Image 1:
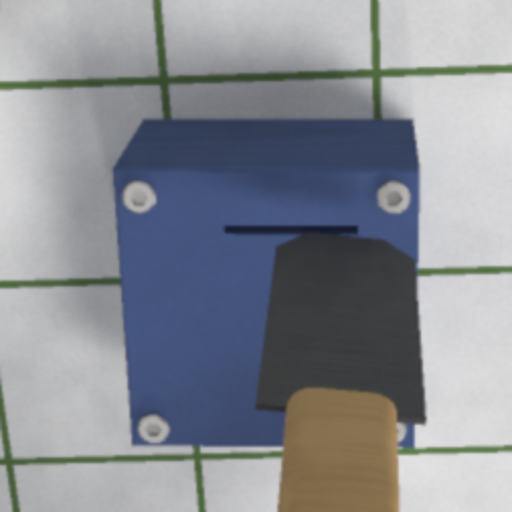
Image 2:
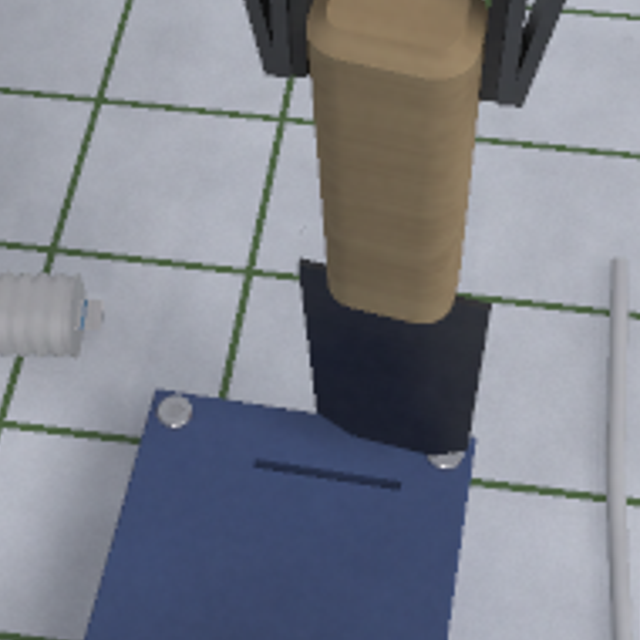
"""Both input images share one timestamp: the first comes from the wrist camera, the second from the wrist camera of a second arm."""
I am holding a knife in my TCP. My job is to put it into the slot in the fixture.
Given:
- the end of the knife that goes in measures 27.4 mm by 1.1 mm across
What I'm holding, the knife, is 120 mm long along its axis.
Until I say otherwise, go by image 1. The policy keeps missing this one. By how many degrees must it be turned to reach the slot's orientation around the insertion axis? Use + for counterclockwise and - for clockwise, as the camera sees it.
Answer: 6°
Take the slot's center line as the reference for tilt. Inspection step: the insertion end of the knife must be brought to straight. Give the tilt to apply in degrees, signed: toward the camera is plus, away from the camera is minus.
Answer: -7°
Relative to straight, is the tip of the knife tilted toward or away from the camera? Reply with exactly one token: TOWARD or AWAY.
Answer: TOWARD
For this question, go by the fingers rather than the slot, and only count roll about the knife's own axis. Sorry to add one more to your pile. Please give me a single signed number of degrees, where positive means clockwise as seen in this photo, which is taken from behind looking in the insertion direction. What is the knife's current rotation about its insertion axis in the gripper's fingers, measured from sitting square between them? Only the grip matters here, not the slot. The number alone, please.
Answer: 6
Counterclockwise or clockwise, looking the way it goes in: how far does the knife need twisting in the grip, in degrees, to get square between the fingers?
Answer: counterclockwise, 6 degrees
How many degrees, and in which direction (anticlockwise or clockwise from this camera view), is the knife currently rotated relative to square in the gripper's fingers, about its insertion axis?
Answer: 6°, clockwise
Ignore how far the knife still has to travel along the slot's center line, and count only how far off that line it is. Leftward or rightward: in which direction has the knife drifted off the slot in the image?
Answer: Rightward
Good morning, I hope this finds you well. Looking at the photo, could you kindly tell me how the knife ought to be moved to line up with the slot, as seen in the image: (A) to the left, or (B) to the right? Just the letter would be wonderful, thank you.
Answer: A
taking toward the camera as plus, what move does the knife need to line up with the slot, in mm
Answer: -4 mm
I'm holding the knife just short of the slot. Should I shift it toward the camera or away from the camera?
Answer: I should shift it away from the camera.
